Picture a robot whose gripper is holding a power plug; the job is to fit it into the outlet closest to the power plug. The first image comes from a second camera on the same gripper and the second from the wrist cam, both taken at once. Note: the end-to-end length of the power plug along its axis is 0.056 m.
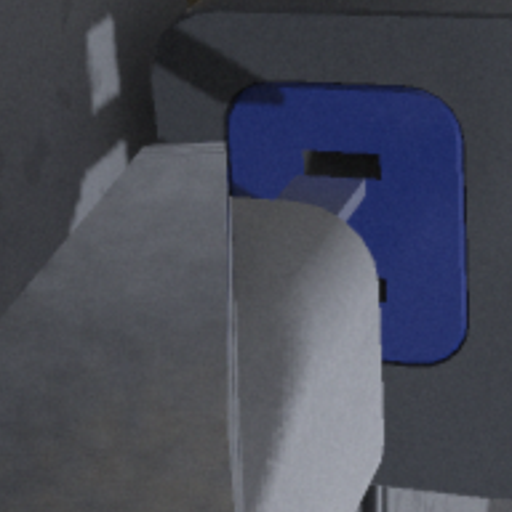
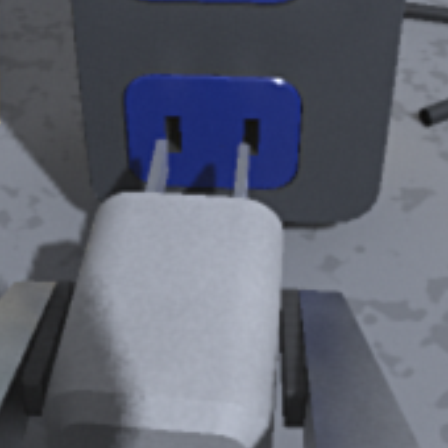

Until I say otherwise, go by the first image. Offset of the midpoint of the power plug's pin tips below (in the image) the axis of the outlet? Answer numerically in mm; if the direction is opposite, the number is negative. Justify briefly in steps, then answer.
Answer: Tip at (334, 249), outlet at (345, 227)
Gap along the axis ≈ 6.9 mm
Pushed straight in, it lands at (354, 218)
Its miss has a component of 9.6 px up in the image
Scale that way ≈ 9.61 px/mm
Offset = 9.6 / 9.61 = 1.0 mm
Final answer: -1.0

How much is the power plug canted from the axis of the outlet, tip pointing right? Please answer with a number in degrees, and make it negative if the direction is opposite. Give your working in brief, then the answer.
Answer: Tip at (334, 249)
20 mm back along its center line: (263, 348)
If it were straight, that would be at (266, 355)
The difference has a component of 3.0 px left
At about 12.25 px/mm, that's 3.0 / 12.25 = 0.2 mm
Its rear end leans asin(0.2 / 20) = 1° that way, so its tip points right
Final answer: +1

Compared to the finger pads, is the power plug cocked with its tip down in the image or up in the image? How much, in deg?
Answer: 3 degrees down
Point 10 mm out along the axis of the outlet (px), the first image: (315, 272)
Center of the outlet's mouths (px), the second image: (212, 135)
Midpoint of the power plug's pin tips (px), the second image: (203, 156)
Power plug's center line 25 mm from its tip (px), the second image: (185, 271)
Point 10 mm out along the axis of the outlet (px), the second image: (208, 174)
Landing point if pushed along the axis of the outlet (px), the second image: (206, 130)

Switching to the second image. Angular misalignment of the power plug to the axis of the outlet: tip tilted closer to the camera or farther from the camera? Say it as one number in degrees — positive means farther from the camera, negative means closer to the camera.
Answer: -1

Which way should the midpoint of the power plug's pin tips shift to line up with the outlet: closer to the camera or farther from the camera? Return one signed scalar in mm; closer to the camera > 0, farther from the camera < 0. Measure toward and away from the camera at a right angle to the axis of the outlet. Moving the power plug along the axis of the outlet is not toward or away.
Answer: -0.9
